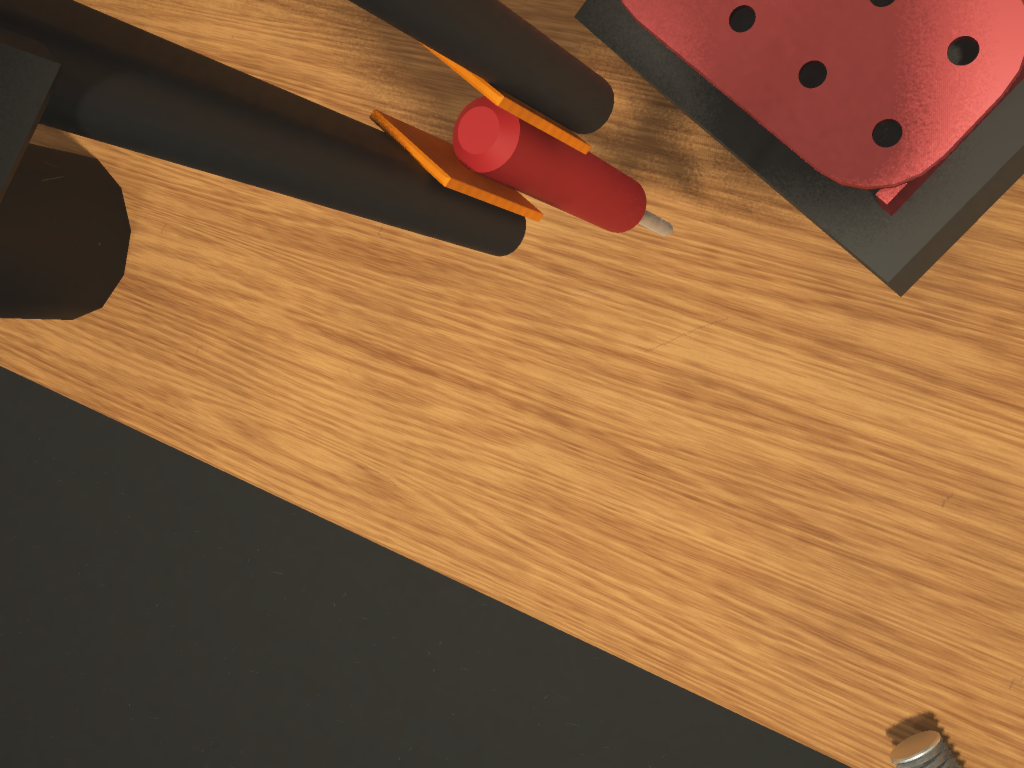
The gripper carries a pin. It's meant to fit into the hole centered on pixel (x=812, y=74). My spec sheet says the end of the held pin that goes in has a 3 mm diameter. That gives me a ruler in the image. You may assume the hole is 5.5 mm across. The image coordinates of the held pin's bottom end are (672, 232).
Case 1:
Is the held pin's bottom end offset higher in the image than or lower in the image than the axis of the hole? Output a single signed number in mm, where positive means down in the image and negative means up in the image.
+30
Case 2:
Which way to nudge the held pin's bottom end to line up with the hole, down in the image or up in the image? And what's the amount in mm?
Up, 30 mm
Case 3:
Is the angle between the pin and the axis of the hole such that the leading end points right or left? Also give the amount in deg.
Right, 2°
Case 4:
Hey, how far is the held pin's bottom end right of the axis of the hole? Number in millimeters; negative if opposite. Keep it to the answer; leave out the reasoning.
-28
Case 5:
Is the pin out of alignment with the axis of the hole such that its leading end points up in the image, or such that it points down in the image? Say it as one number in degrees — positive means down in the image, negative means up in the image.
+3
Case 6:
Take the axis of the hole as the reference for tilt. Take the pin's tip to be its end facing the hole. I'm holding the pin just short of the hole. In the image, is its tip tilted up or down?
Down
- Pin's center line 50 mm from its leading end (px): (581, 184)
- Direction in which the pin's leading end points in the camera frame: [0.46, 0.01, 0.89]
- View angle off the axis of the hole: 17°
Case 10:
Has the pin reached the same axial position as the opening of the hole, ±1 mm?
Yes
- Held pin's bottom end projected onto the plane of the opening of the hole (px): (672, 232)
